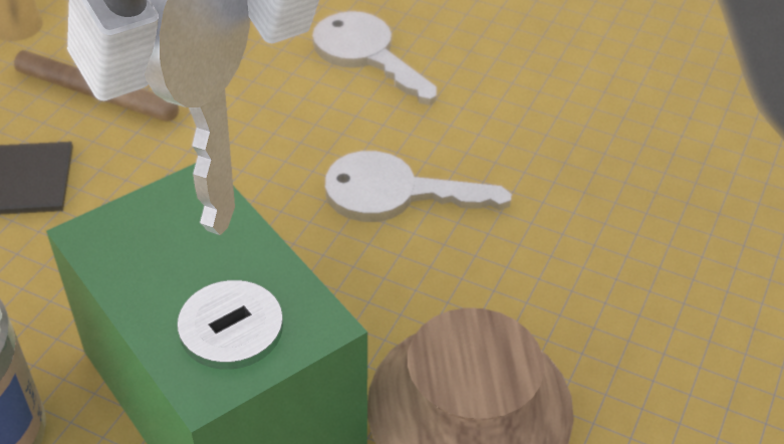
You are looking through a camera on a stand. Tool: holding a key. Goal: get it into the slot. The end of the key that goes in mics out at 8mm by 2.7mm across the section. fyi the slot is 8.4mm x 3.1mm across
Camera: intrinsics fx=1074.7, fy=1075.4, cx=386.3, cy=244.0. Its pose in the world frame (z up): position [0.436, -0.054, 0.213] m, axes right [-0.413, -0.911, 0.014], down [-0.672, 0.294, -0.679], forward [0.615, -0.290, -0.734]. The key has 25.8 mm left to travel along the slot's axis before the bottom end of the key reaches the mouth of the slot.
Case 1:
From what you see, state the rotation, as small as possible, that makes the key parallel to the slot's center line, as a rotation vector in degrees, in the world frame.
[-4, -9, 0]

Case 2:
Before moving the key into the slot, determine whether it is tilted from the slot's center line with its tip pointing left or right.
Left

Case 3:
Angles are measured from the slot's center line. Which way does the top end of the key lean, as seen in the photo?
Right

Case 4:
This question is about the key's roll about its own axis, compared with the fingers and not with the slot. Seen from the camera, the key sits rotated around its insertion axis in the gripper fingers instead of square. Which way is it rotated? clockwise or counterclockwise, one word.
counterclockwise

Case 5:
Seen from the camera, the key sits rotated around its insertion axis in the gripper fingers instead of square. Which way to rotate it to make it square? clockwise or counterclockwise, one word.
clockwise

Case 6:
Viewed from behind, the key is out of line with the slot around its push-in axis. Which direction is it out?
Counterclockwise

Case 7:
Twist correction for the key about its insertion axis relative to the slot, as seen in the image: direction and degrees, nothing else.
clockwise 26°

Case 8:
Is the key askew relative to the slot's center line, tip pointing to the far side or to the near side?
Near side

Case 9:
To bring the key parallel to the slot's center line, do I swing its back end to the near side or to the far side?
Near side

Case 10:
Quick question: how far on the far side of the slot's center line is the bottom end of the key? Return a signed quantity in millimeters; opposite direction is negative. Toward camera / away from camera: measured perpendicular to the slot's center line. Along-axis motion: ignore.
0.1

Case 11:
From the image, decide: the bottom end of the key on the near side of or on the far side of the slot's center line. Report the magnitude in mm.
0.1 mm to the far side

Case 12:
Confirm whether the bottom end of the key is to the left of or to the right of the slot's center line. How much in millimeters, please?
0.1 mm right

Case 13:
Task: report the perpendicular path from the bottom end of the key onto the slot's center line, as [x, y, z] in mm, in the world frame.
[0.0, 0.2, 0.0]

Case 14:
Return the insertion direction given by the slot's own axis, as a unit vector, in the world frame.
[0.00, 0.00, -1.00]

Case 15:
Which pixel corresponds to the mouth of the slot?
[230, 319]

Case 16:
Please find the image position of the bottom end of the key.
[217, 229]

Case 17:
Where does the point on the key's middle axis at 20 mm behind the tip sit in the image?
[208, 134]

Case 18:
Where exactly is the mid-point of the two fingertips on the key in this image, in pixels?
[193, 38]

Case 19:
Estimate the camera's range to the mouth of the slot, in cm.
21.6 cm

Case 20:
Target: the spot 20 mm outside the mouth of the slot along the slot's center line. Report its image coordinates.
[220, 251]

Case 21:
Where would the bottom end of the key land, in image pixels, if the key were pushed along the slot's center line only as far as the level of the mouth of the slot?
[230, 319]

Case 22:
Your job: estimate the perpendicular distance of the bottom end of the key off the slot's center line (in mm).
0.2
